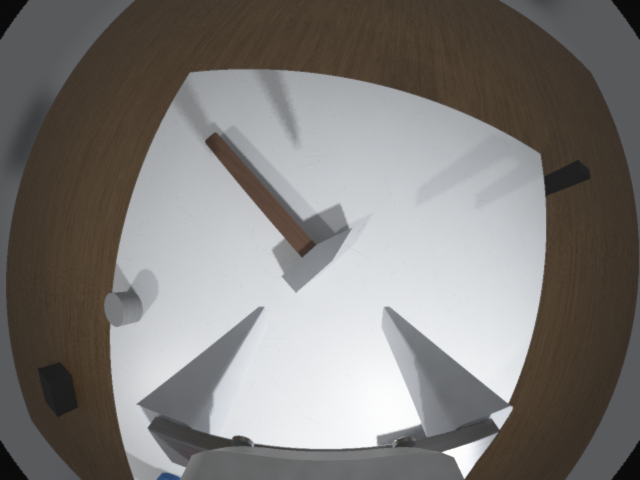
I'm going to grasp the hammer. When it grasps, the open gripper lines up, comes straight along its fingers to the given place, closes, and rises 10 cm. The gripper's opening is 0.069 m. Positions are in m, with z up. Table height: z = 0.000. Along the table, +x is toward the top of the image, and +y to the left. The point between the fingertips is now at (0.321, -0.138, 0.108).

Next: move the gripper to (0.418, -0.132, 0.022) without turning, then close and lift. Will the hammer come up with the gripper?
No.

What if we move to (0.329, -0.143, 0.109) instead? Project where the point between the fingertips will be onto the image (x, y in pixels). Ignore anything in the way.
(332, 305)

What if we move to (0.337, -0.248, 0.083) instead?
(464, 282)

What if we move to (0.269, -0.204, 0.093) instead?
(415, 377)

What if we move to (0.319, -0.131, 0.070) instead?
(314, 309)

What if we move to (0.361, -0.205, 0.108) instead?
(431, 249)

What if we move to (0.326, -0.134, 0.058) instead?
(319, 299)

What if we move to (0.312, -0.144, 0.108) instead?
(334, 333)

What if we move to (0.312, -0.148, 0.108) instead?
(340, 332)
